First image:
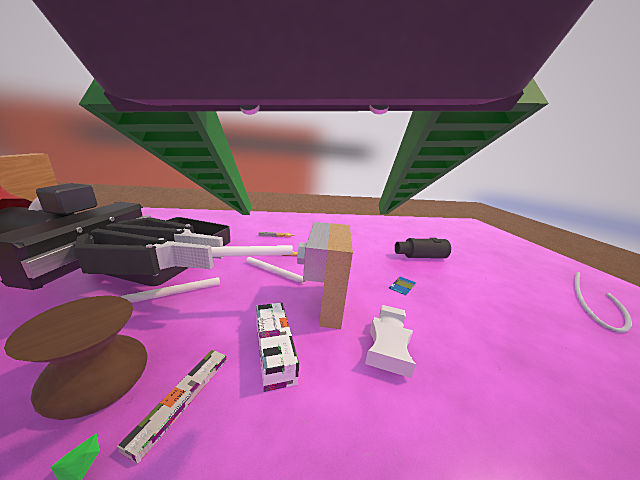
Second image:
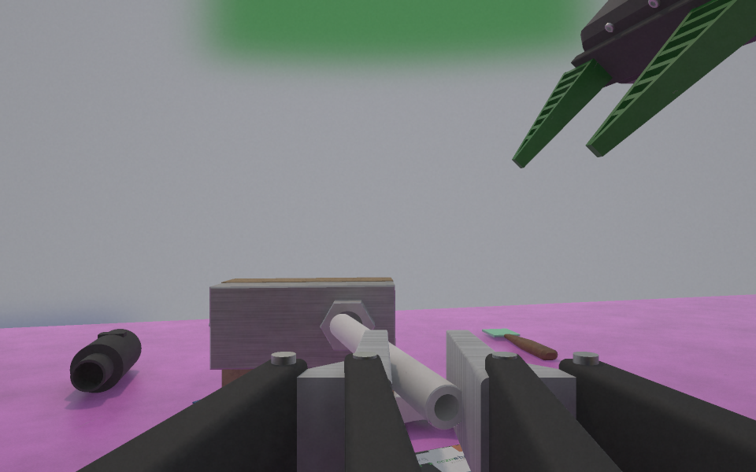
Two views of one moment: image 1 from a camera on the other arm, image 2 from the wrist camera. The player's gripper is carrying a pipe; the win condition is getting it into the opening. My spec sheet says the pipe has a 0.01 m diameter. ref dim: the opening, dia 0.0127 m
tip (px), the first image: [292, 250]
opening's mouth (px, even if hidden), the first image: [298, 252]
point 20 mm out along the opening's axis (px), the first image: [279, 250]
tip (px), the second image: [341, 326]
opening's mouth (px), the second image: [347, 326]
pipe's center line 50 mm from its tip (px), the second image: [377, 354]
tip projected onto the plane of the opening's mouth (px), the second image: [342, 323]
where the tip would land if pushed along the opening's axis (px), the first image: [298, 250]
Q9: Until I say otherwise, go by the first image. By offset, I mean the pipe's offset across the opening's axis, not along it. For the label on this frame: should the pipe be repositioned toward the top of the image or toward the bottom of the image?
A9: Bottom
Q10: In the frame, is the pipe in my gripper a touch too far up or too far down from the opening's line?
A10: up
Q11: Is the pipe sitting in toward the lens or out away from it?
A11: out
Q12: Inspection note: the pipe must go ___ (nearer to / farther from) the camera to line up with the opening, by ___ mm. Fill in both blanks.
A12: Nearer to, 1.3 mm
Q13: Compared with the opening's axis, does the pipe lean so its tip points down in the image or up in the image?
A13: up
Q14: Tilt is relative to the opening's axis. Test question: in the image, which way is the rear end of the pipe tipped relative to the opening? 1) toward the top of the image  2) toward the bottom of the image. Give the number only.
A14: 2
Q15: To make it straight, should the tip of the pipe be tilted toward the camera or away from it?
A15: The tip should be tilted 13° toward the camera.
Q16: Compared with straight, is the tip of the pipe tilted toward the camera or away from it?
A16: The tip is tilted 13° away from the camera.
